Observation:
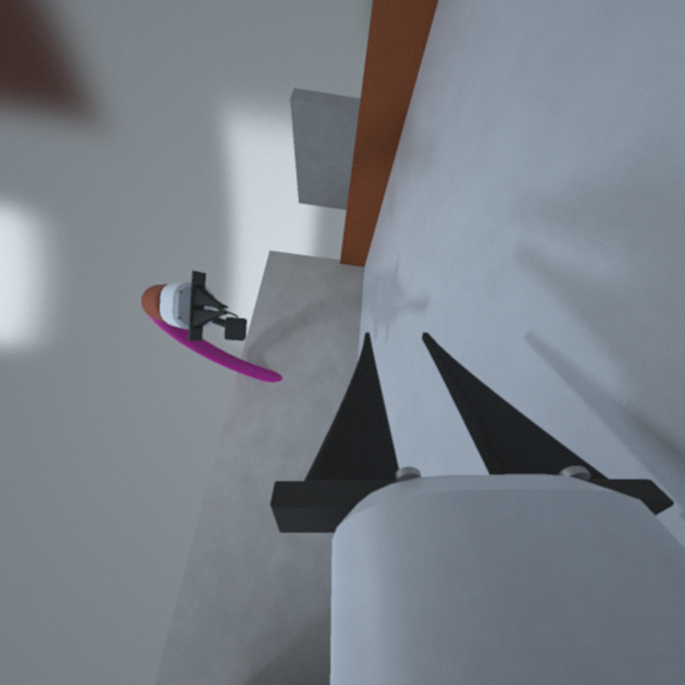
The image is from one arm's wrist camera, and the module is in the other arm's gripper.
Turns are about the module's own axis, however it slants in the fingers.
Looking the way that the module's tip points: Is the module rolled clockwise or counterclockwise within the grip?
Counterclockwise
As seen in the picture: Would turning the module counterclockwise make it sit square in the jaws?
Yes
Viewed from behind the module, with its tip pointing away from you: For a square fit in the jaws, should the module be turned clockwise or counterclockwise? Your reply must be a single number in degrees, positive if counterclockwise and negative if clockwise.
-19
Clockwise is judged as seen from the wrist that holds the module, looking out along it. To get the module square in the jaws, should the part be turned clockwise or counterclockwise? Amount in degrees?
Clockwise, 19°
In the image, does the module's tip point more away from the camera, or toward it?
Toward
